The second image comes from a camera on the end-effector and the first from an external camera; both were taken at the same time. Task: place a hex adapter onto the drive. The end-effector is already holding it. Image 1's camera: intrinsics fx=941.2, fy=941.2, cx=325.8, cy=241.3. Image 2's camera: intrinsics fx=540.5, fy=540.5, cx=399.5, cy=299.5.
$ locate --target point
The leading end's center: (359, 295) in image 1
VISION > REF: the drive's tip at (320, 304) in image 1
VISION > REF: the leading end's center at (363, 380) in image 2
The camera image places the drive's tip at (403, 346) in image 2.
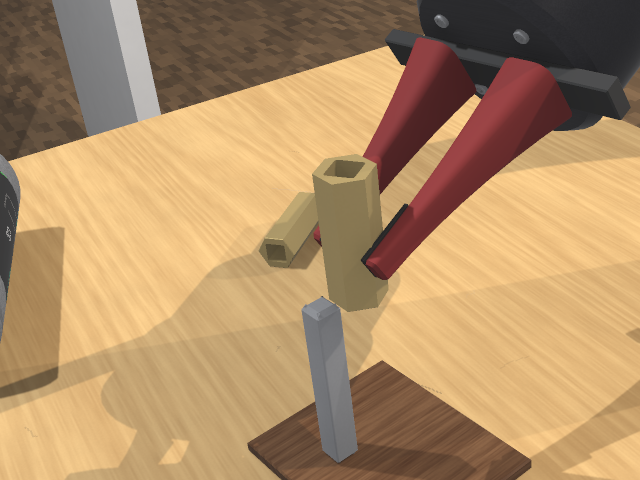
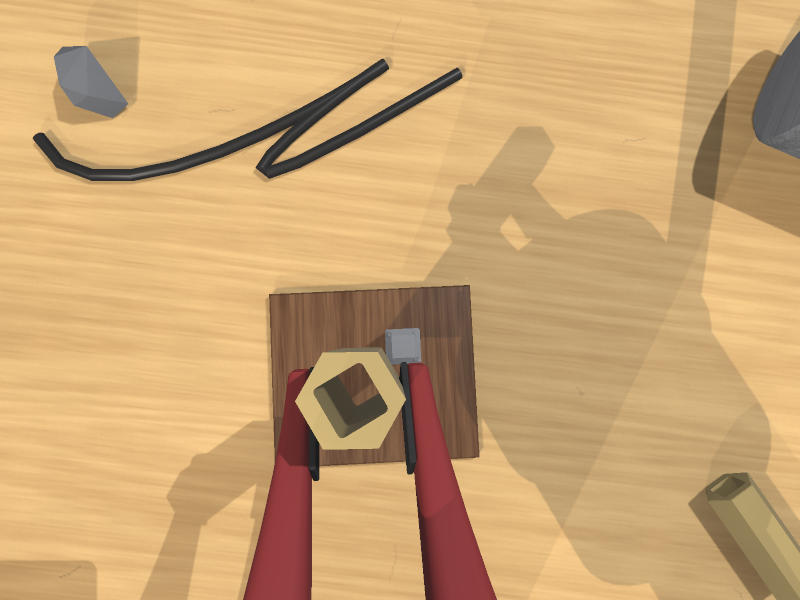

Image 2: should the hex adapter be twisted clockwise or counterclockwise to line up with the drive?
clockwise
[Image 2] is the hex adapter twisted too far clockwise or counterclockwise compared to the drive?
counterclockwise
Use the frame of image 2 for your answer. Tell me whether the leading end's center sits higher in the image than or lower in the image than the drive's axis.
lower
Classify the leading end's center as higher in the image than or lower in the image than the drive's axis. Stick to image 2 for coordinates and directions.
lower
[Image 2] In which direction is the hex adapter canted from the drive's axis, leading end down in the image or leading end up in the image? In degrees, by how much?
0°
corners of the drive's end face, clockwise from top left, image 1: (303, 305), (322, 294), (336, 304), (318, 314)
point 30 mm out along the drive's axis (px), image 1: (309, 225)
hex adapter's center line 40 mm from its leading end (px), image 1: (346, 185)
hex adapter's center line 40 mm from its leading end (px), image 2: (352, 396)
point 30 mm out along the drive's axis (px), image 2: (407, 349)
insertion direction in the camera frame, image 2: [-0.02, 0.06, 1.00]
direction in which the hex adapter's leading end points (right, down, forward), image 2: [-0.02, 0.07, 1.00]
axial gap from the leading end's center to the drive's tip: 4.8 mm
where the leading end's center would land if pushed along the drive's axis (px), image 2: (363, 378)
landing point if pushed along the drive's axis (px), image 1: (360, 307)
